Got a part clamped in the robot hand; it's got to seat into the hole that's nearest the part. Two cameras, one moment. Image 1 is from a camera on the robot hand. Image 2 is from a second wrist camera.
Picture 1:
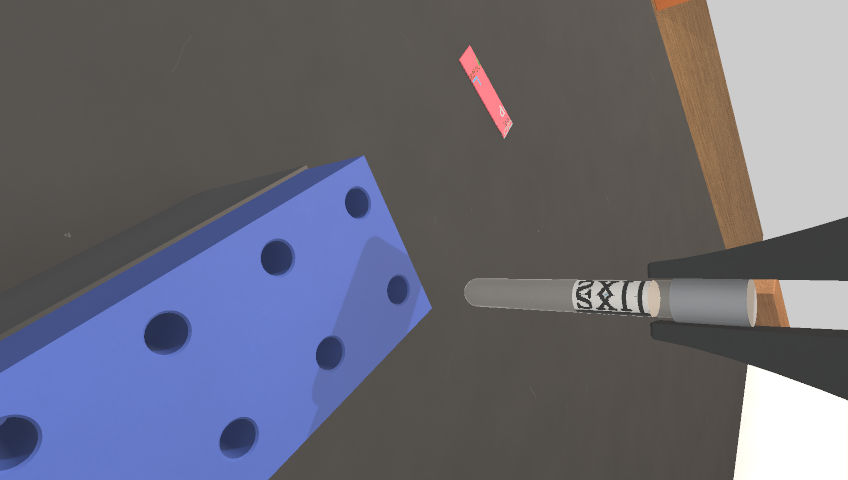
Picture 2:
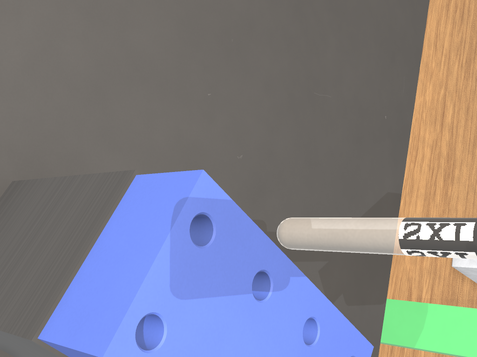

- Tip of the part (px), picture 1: [467, 292]
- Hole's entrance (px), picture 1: [398, 290]
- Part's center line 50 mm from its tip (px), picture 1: [636, 298]
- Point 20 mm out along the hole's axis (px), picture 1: [442, 291]
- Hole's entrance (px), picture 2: [203, 230]
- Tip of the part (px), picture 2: [280, 233]
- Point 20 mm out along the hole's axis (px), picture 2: [252, 231]
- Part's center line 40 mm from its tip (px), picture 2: [424, 236]
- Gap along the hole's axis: 30 mm
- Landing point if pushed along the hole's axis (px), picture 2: [202, 231]
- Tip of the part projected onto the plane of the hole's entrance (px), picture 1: [398, 289]

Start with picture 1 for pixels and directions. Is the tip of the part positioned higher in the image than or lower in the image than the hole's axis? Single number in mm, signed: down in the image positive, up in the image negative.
0

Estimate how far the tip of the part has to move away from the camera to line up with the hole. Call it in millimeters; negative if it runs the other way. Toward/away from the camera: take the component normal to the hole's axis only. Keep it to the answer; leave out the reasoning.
0

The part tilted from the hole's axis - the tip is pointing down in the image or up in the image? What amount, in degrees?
0°
